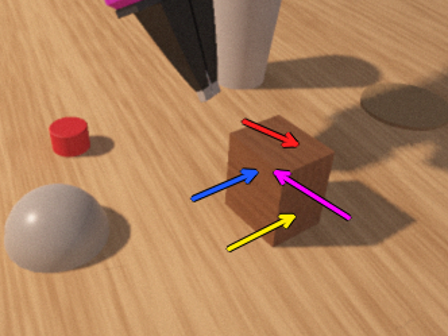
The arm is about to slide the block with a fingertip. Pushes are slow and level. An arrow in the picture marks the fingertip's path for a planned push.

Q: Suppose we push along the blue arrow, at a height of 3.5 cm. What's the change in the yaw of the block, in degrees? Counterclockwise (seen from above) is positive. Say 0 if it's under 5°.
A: -32
